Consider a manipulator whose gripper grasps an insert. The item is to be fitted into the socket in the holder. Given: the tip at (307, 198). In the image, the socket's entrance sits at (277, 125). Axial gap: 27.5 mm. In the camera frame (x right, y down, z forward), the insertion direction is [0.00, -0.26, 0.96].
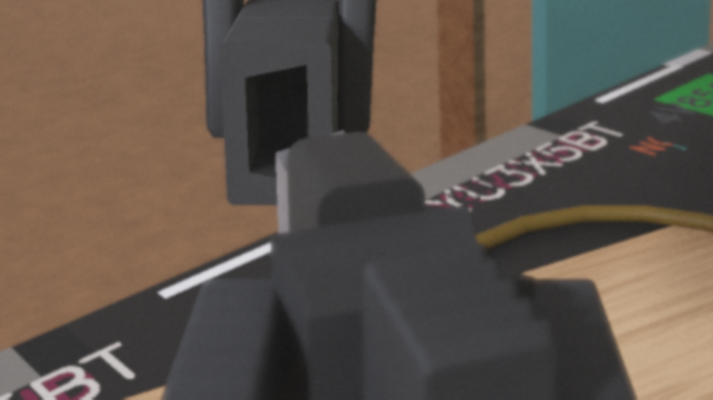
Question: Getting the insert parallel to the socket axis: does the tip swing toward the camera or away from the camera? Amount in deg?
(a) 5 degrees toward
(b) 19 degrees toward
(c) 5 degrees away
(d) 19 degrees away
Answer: a
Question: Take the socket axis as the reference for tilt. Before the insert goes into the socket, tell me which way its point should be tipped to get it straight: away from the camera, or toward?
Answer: Toward
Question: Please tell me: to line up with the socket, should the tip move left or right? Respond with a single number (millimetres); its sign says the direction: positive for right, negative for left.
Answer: -5.8
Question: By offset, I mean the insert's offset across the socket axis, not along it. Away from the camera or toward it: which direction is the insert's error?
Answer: Toward the camera.
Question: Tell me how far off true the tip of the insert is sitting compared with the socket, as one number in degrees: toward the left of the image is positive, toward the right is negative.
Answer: 18°
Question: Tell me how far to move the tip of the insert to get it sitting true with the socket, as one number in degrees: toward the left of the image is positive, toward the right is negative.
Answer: -18°
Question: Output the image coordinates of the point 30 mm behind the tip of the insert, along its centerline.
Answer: (393, 349)
